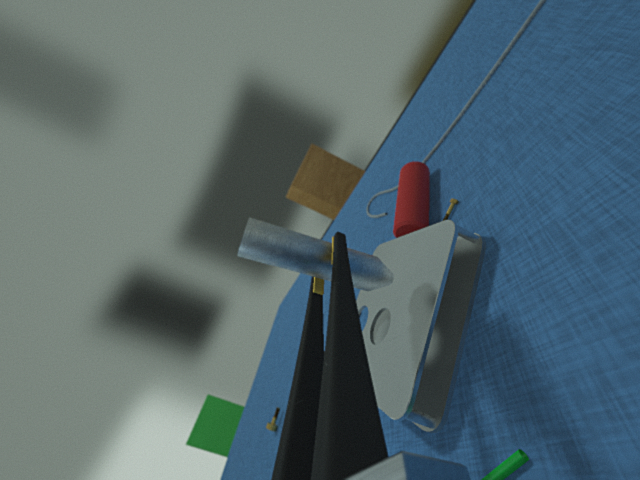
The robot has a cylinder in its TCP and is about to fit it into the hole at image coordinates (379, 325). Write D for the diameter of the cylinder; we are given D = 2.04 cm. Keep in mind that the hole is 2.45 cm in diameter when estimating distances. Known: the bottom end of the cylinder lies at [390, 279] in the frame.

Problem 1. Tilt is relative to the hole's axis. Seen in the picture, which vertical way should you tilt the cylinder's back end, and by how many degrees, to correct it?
Up, 8°
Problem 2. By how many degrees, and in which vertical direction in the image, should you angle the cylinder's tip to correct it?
8° down
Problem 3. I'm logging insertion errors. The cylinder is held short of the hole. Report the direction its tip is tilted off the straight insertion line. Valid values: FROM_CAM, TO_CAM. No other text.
FROM_CAM
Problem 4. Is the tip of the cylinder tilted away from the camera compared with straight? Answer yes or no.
yes
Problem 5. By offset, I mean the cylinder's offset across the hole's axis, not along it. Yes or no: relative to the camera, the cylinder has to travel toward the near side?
No
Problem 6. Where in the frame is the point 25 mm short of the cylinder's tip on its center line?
[351, 267]
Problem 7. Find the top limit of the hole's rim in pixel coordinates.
[386, 308]
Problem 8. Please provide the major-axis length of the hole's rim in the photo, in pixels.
39
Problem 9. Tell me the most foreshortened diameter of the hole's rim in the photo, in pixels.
18
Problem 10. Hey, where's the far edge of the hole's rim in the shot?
[372, 321]
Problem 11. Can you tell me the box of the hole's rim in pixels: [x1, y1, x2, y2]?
[369, 307, 390, 344]
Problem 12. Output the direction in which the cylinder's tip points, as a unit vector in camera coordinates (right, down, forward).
[0.93, 0.29, 0.24]
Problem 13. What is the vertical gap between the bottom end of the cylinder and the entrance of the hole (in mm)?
14
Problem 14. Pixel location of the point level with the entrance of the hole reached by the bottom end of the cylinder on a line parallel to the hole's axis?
[411, 288]
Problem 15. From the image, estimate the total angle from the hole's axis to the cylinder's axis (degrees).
9
